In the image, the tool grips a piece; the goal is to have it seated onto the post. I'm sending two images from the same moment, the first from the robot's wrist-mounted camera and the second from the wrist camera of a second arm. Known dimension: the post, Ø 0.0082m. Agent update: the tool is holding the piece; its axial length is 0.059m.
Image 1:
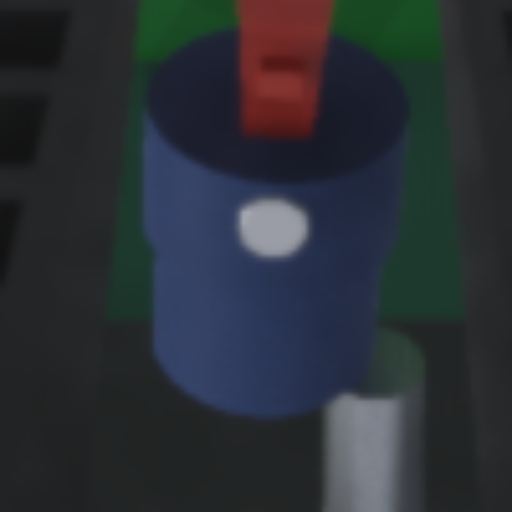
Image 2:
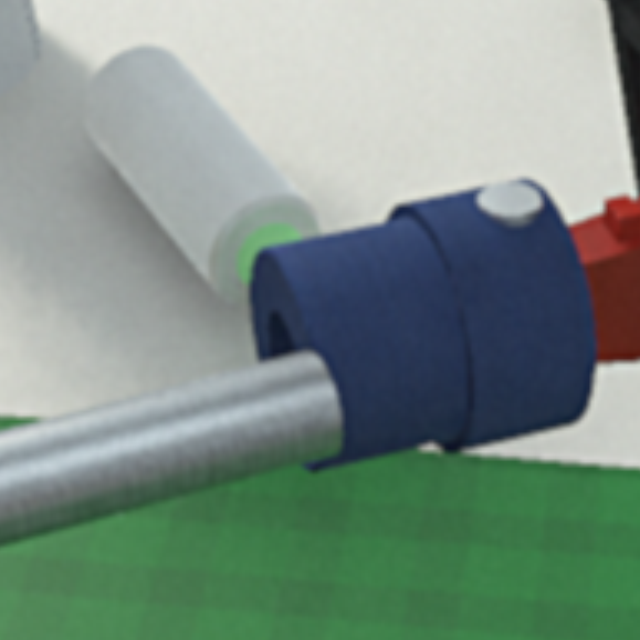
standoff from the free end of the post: 1 mm
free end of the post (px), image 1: [374, 363]
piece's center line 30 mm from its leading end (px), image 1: [282, 22]
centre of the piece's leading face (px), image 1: [263, 335]
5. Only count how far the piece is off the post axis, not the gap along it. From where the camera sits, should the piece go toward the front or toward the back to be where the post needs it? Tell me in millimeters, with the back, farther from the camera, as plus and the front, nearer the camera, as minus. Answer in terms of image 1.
-2 mm
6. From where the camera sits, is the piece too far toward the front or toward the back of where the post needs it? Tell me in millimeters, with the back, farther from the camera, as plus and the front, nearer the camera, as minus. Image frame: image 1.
+2 mm
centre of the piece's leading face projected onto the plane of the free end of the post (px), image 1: [263, 342]
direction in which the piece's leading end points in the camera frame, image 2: [-0.93, 0.26, -0.28]
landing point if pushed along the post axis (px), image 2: [277, 363]
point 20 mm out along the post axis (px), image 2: [549, 341]
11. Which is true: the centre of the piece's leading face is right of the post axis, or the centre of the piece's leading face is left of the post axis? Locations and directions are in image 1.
left
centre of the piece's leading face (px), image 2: [284, 361]
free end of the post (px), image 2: [321, 403]
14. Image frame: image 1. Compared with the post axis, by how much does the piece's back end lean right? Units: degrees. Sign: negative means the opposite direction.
3
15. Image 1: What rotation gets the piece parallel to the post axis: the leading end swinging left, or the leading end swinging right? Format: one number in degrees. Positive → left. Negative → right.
-3
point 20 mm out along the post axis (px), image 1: [377, 156]
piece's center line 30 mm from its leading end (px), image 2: [619, 286]
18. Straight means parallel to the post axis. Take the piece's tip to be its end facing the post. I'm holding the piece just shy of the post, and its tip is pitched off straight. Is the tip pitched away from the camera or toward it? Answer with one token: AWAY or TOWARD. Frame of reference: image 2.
AWAY
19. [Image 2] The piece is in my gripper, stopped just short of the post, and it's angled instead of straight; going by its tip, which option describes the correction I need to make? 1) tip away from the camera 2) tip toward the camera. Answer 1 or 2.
2
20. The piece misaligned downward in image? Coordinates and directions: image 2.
No
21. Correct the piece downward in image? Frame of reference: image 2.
Yes
